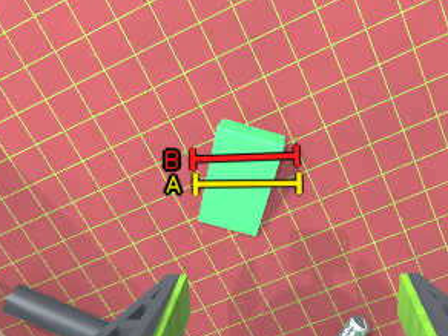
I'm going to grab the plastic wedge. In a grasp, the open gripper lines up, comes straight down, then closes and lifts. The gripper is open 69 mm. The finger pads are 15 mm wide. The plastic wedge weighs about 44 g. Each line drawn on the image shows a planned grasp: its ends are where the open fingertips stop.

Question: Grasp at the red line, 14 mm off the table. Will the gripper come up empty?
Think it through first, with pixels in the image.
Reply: Open fingertips: (192, 159) and (296, 155)
Way in: clear.
The fingers overlap it by 11 mm from their tips.
Width at the pads: 49 mm
Once gripped, the pads press on it about 15° from head-on.
Weight: about 44 g
Center of mass: (242, 169), 11 mm horizontally from the middle of where it's gripped
The pads can hold that.
Answer: No.
